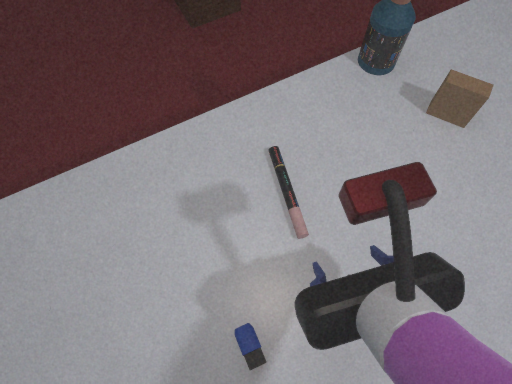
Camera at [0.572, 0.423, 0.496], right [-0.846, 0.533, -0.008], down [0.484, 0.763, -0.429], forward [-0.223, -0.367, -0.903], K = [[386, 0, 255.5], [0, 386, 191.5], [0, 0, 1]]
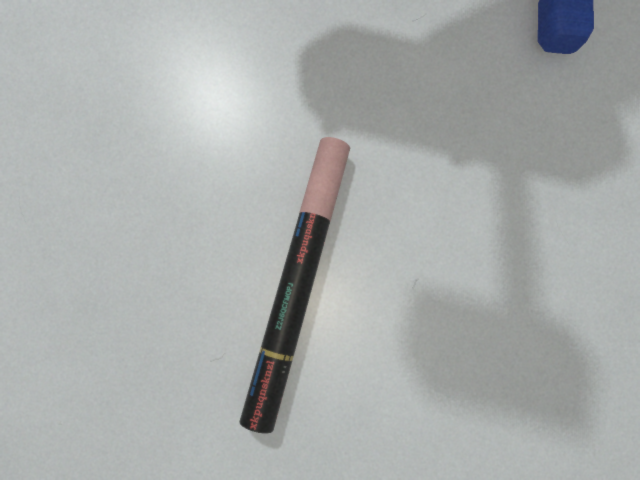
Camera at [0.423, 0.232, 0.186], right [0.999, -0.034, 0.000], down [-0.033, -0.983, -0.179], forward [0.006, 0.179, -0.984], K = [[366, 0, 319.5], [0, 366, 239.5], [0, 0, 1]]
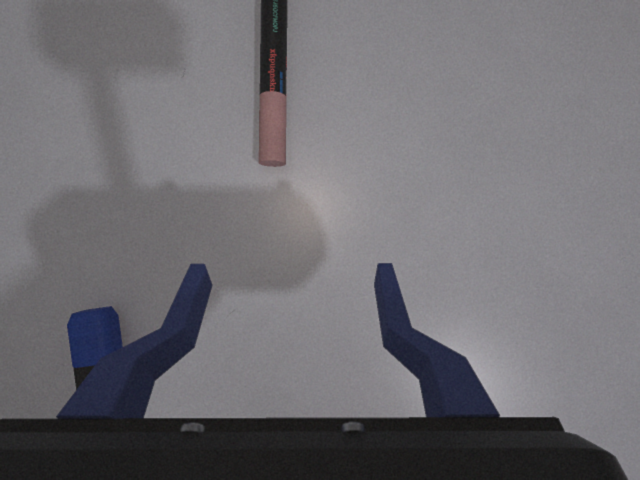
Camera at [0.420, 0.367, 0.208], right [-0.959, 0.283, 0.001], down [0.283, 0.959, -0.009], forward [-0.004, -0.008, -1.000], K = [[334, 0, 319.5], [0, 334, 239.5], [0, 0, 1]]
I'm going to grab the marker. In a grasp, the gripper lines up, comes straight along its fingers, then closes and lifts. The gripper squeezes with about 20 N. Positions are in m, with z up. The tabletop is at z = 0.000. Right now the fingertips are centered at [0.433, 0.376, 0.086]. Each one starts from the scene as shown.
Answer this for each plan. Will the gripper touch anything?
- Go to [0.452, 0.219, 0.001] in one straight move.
Yes.
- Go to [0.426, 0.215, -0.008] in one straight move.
Yes.
